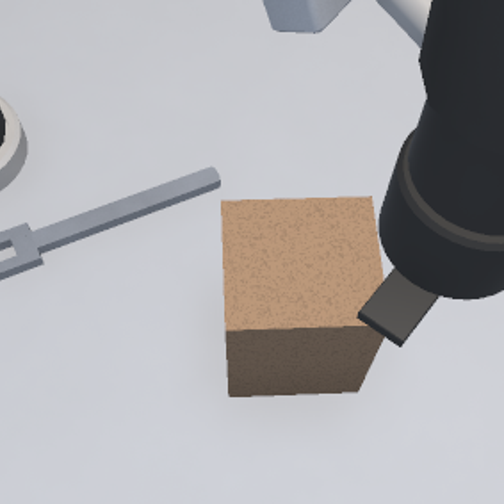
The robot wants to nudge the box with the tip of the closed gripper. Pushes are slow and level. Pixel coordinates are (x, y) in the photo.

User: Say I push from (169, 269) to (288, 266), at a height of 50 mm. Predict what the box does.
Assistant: It slides, and turns clockwise by about 40° (seen from above).

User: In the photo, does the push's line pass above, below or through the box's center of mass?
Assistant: Above it

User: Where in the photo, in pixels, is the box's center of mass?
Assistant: (295, 304)

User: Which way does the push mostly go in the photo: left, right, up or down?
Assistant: right
